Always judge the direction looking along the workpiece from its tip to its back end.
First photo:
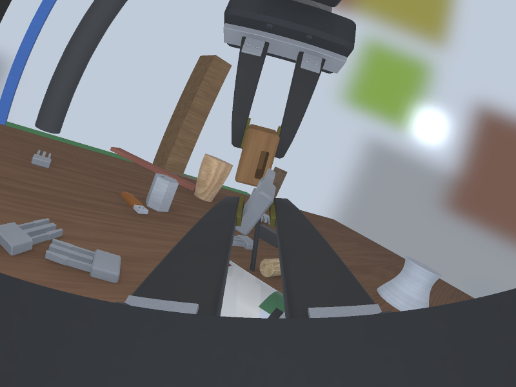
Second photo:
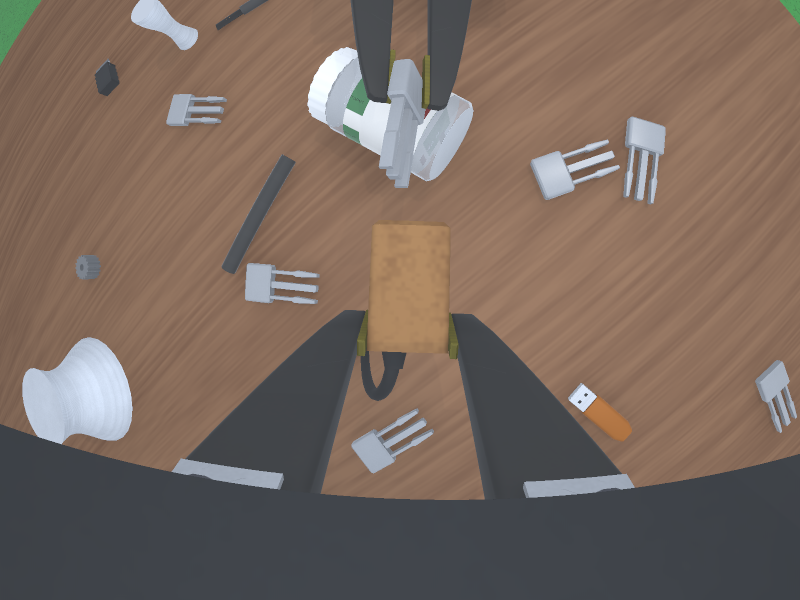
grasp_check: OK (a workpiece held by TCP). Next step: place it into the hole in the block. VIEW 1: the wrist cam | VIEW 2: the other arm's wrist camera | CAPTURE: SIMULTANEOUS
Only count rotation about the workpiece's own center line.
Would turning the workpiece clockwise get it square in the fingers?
yes

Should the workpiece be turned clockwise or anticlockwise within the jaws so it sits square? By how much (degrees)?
32 degrees clockwise
